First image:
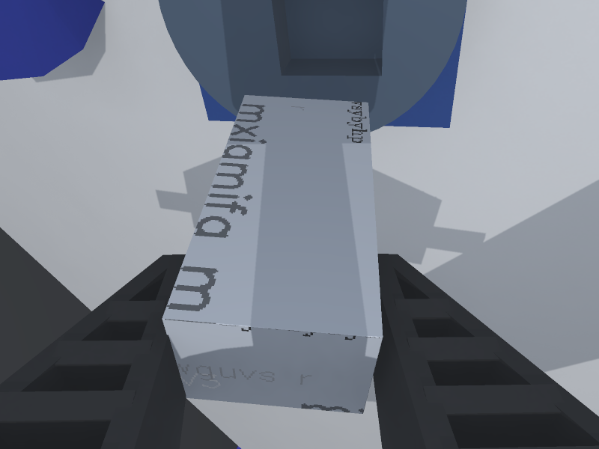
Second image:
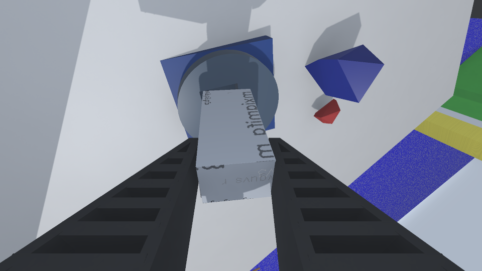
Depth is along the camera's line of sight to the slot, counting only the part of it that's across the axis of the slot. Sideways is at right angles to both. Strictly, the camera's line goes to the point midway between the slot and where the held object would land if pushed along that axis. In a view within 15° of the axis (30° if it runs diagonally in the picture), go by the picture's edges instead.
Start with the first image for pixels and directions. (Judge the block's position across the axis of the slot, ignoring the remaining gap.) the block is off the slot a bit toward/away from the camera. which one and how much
away, 10.8 mm
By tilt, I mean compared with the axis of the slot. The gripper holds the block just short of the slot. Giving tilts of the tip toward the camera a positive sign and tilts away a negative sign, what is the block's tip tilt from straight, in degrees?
-4°
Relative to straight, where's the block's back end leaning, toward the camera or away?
It's leaning toward the camera.
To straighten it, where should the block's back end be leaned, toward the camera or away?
It should be leaned away from the camera.
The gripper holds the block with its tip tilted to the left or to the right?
The tip is tilted to the left.
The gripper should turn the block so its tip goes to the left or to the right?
So the tip goes to the right.
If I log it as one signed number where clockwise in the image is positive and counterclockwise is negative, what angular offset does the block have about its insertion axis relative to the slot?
7°
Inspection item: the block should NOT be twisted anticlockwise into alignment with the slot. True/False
False
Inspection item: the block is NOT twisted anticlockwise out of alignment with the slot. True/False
True
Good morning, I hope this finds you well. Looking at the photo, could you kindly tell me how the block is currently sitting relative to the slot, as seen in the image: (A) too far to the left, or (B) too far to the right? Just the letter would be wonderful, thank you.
B
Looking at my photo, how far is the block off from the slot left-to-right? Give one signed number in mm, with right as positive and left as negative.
+5.0 mm
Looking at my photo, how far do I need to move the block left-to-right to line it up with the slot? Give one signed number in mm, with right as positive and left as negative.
-5.0 mm
